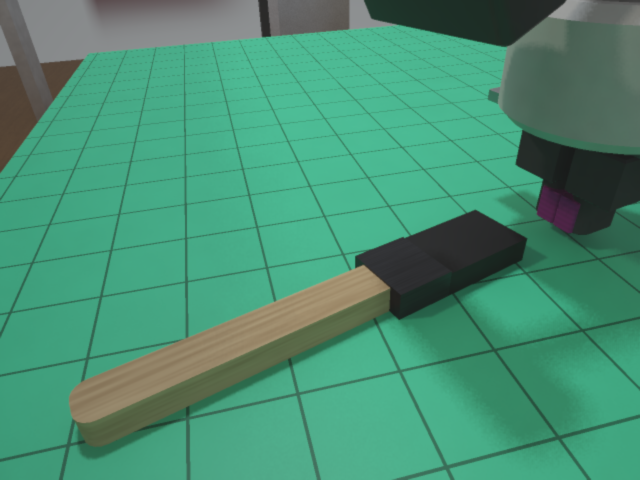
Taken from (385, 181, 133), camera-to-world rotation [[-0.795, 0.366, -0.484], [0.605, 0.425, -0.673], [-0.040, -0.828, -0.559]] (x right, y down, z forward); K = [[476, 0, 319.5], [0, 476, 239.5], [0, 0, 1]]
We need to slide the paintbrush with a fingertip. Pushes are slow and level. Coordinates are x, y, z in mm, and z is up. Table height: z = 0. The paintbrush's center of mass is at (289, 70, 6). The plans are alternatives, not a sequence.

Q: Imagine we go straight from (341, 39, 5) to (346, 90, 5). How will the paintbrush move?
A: It slides, and turns counterclockwise by about 30° (seen from above).

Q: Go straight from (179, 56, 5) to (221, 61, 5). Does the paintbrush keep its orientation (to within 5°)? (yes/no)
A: yes

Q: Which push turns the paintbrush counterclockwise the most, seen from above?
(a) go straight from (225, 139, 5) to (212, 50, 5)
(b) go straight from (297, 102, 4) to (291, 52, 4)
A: (a)
